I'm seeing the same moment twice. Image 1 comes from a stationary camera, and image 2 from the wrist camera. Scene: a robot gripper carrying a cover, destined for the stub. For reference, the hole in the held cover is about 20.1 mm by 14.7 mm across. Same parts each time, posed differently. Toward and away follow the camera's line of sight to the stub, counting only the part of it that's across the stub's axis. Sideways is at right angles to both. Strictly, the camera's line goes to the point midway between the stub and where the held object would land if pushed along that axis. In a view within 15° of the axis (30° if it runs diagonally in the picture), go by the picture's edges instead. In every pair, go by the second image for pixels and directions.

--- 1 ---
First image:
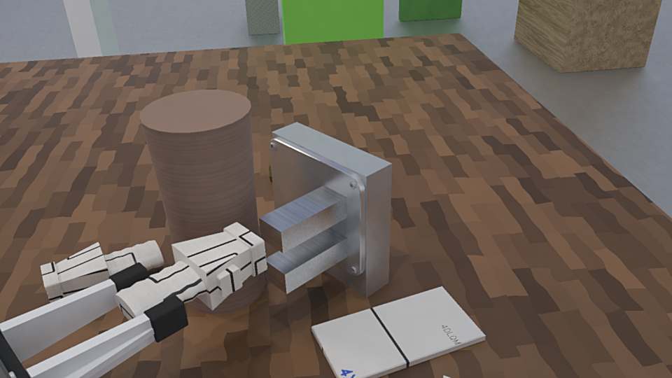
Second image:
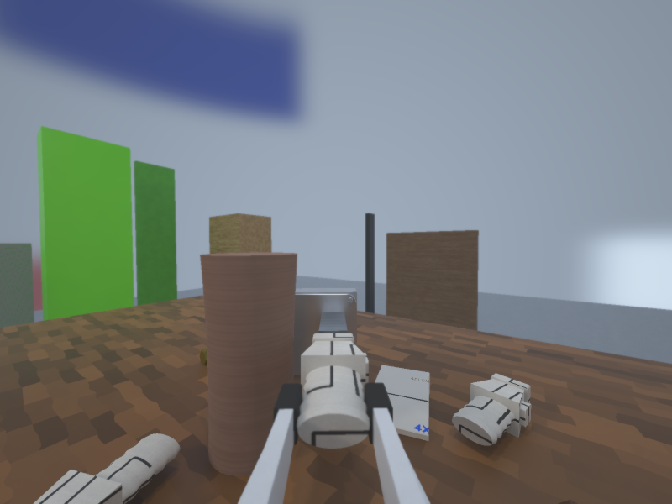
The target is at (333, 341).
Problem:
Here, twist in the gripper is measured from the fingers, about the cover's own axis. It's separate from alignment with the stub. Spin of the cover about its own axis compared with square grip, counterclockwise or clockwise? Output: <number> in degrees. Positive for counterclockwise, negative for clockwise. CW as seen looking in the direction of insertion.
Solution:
0.0
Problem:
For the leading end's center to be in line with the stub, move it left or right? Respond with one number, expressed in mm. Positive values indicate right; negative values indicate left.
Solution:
0.0
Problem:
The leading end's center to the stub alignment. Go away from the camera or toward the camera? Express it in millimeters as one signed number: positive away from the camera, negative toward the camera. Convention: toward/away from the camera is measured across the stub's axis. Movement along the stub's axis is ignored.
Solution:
0.0
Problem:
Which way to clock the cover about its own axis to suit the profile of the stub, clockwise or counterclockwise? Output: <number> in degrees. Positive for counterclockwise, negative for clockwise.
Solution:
0.0

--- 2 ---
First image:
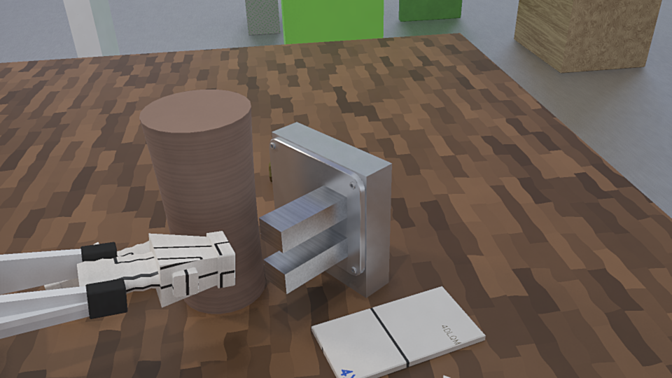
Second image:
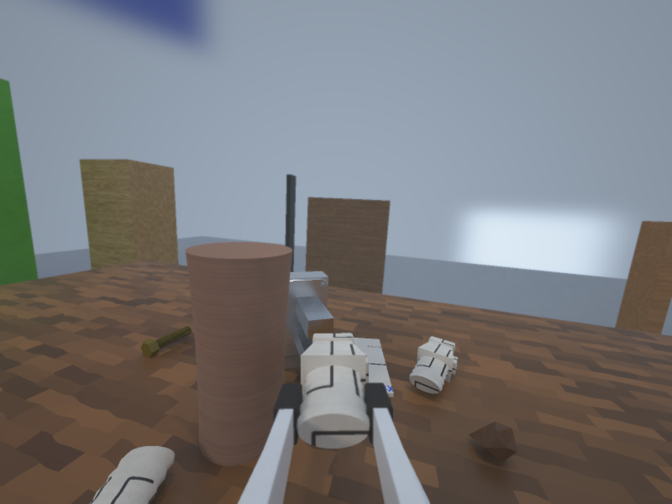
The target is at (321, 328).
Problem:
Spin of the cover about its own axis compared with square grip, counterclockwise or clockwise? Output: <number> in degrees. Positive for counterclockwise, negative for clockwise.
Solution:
0.0
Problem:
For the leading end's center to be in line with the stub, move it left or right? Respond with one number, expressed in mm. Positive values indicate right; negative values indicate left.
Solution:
0.0
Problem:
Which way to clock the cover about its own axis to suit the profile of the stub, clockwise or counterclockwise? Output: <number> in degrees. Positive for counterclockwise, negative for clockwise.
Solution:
-1.8

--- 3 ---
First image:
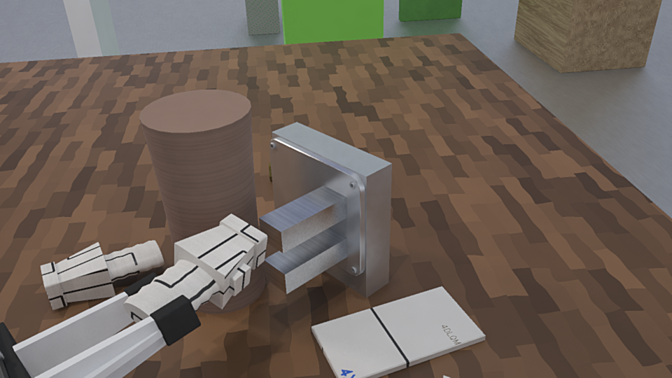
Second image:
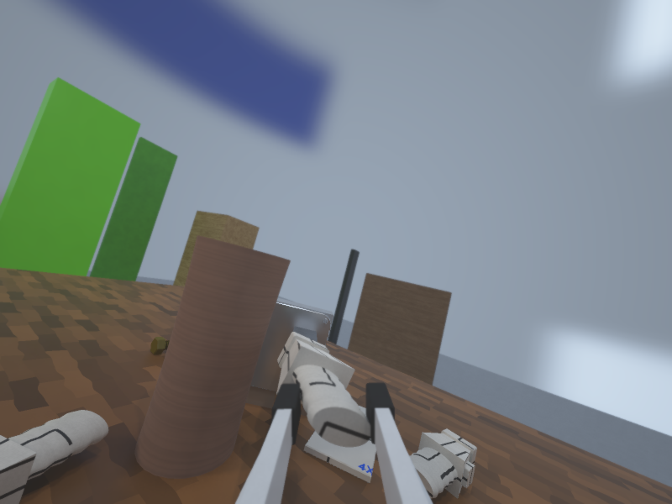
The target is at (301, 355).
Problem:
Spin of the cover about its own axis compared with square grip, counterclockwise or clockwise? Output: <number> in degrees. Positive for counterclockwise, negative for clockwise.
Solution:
-29.2
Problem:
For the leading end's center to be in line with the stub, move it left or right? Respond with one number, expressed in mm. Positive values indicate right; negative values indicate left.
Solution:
-0.5
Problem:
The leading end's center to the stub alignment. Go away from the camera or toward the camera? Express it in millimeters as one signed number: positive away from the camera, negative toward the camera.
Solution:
5.9
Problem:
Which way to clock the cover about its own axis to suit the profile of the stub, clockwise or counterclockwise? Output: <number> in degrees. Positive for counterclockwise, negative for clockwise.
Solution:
13.5

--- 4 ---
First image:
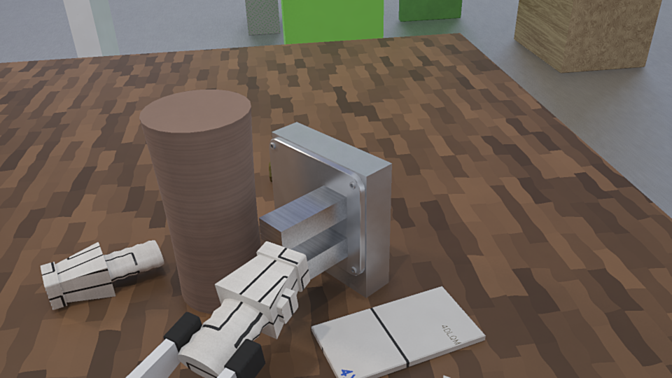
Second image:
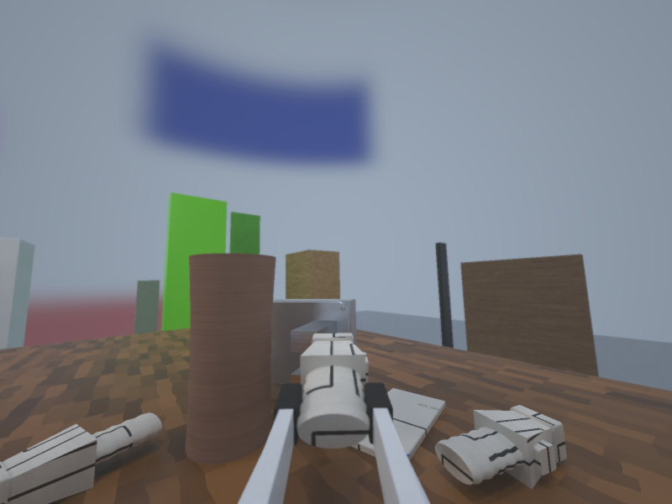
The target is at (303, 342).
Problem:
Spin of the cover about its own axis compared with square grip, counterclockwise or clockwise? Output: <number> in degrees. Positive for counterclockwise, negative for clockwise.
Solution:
0.5
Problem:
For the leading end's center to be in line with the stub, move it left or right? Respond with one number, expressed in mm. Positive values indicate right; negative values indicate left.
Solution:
-23.1
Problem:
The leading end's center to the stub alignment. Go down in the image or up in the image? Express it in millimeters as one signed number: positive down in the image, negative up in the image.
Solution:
-1.0
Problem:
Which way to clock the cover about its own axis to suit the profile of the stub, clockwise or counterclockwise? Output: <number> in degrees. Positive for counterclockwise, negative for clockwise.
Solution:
1.6
